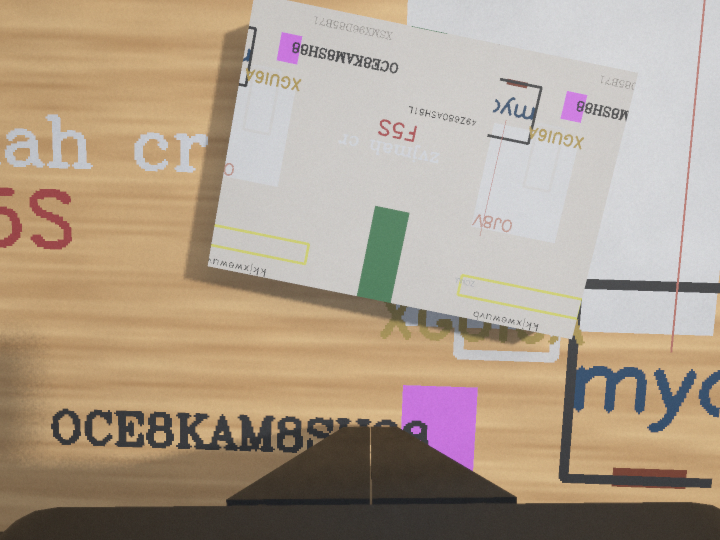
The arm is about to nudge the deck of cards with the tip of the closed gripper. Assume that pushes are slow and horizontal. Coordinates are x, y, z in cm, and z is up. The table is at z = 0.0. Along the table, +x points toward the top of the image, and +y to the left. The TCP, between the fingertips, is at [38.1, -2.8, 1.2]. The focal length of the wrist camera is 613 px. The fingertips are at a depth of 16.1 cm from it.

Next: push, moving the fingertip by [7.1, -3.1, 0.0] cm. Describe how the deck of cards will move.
It slides, and turns counterclockwise by about 35° (seen from above).

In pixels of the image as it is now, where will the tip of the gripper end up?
[496, 162]

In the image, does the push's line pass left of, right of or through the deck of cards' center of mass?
Right of it

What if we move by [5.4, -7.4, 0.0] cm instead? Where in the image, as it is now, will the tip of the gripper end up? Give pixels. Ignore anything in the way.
[668, 229]
